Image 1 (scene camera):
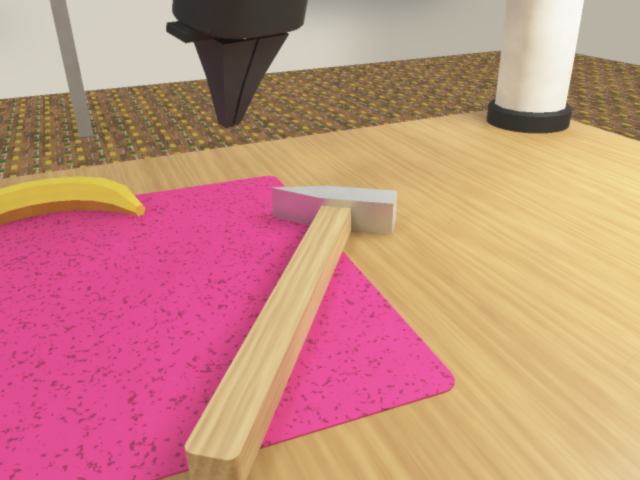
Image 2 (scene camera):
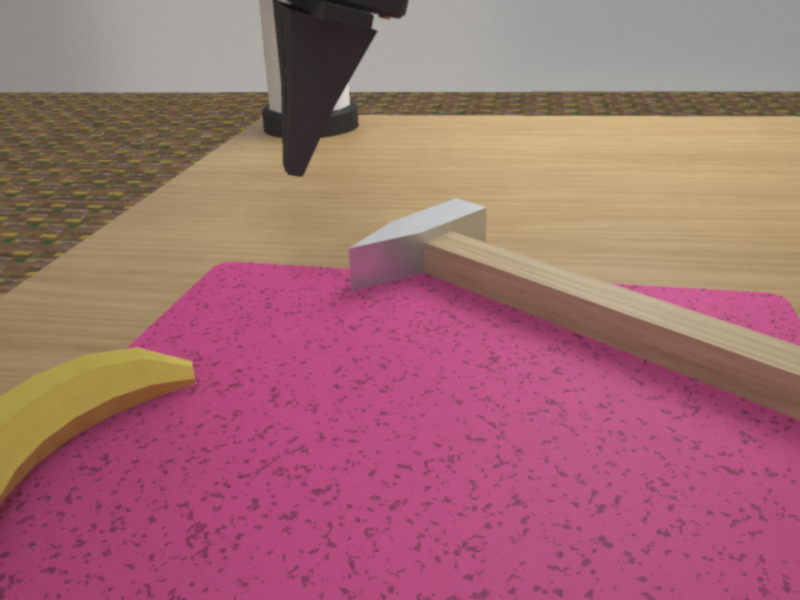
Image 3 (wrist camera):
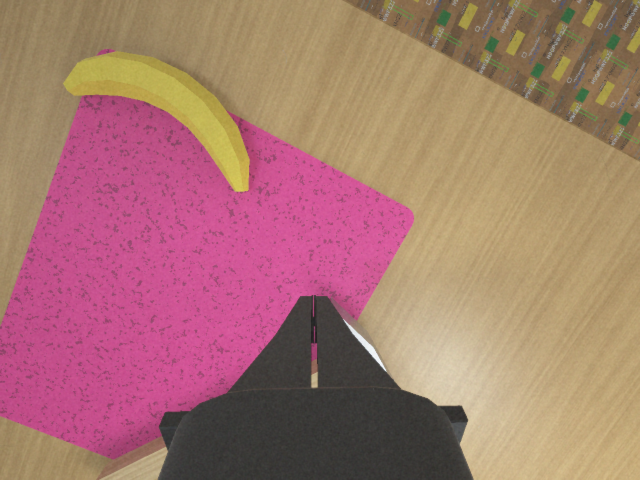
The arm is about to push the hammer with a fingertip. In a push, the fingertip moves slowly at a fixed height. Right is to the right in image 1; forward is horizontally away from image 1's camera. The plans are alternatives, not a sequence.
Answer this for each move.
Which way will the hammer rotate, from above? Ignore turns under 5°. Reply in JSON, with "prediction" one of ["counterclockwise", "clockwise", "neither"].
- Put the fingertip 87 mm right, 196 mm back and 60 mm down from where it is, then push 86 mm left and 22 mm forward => {"prediction": "clockwise"}
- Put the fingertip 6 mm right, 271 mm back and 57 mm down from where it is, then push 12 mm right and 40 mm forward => {"prediction": "neither"}
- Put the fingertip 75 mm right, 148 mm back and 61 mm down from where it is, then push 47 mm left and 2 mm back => {"prediction": "clockwise"}
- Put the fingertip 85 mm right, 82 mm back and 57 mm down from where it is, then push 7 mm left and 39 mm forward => {"prediction": "clockwise"}
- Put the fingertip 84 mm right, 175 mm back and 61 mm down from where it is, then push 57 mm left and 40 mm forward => {"prediction": "clockwise"}
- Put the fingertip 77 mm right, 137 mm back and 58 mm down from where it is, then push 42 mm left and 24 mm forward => {"prediction": "clockwise"}
